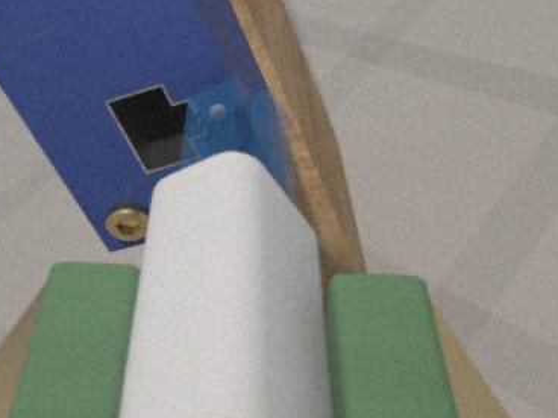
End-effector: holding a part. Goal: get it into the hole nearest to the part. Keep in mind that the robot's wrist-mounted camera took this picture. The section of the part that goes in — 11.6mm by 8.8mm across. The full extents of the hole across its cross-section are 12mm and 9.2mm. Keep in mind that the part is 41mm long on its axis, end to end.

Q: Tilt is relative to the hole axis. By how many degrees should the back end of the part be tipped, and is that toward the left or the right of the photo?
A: 3°, toward the right.
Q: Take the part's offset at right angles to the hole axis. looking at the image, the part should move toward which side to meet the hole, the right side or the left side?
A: the left side
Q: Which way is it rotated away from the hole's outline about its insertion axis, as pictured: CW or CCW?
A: CCW
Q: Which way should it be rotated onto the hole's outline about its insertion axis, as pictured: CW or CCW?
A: CW
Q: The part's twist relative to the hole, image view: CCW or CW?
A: CCW
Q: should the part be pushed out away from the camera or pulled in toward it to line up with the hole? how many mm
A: pushed out away from the camera, 4.5 mm
